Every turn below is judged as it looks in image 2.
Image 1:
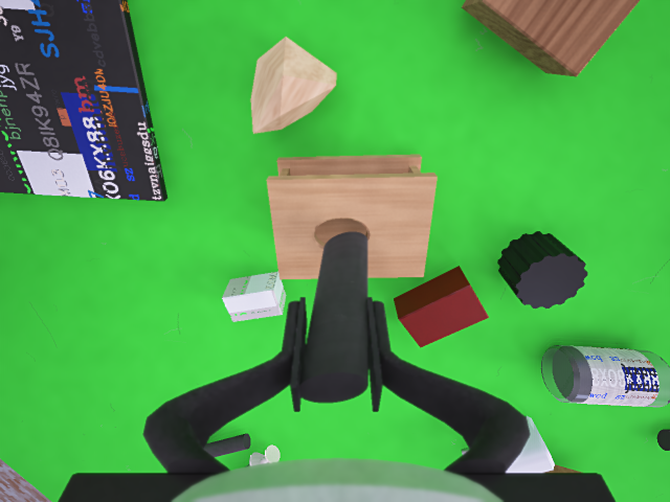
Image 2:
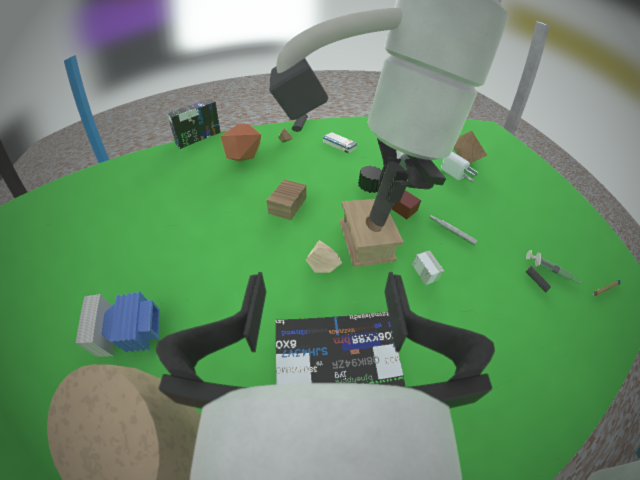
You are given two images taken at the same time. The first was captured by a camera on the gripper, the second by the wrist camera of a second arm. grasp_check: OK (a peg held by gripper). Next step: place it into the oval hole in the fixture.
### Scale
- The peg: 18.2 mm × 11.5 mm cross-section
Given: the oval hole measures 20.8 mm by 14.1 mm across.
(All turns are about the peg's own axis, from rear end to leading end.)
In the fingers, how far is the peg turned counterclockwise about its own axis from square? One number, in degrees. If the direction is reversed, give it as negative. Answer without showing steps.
27
